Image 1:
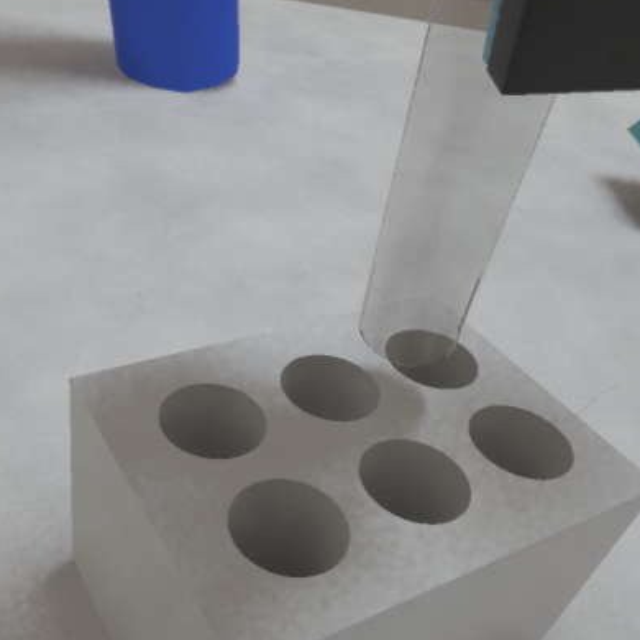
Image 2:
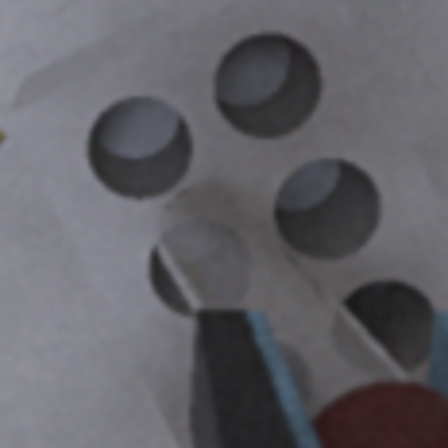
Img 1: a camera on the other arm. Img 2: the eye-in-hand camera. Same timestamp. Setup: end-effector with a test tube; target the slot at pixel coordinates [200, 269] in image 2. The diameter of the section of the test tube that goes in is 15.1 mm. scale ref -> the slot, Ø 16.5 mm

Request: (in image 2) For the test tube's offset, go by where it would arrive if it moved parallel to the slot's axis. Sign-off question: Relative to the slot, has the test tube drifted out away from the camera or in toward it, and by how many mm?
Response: In toward the camera, 9.2 mm
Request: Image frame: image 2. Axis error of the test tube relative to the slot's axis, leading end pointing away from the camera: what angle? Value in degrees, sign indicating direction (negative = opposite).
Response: -9
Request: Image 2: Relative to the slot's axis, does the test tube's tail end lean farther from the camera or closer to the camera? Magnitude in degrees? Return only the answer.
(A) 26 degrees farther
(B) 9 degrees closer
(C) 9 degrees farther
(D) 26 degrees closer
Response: C
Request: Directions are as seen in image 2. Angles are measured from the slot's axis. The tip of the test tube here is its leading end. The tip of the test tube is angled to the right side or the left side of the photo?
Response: It is angled to the left side.
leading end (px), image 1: (406, 332)
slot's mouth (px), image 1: (330, 386)
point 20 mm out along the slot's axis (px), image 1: (360, 281)
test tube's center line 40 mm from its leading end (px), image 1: (484, 85)
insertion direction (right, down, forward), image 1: [-0.12, 0.73, 0.67]
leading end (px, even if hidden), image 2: (204, 229)
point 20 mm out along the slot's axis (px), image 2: (211, 309)
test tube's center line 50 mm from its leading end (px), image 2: (327, 392)
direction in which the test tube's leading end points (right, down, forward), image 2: [-0.12, -0.29, 0.95]
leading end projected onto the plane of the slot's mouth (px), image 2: (198, 211)
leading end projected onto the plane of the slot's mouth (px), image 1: (386, 388)
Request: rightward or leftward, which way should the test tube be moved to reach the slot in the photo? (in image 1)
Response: leftward
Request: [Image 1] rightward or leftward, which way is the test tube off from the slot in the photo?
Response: rightward
